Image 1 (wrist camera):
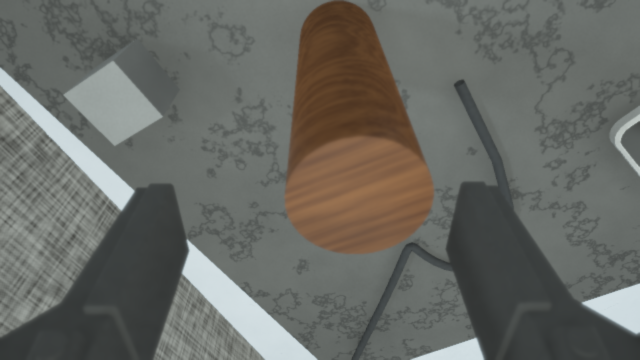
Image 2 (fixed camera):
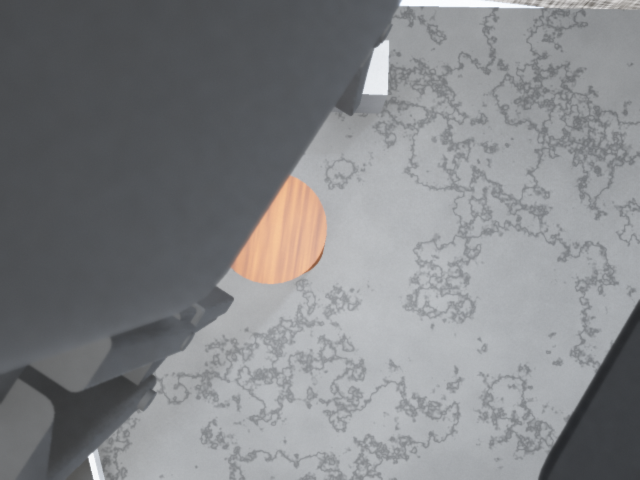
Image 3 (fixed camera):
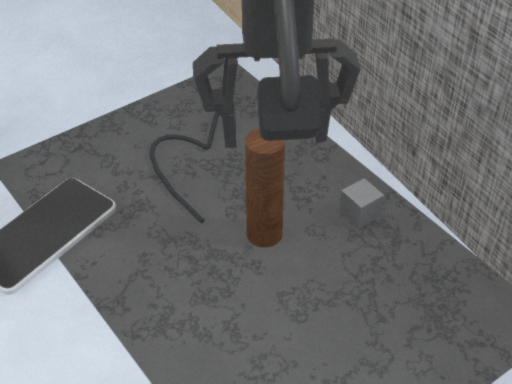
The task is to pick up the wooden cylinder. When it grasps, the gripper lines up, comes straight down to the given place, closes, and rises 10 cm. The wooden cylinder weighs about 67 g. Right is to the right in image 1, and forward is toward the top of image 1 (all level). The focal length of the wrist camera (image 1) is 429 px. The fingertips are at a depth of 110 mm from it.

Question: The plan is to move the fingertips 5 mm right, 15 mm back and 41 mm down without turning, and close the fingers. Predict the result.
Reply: A finger catches its edge, and pushes it aside.

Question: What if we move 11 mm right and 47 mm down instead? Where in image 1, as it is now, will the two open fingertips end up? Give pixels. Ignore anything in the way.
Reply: (249, 129) and (449, 128)

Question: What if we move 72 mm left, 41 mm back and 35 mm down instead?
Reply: (34, 242) and (218, 241)

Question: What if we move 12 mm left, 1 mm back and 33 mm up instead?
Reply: (78, 336) and (434, 333)
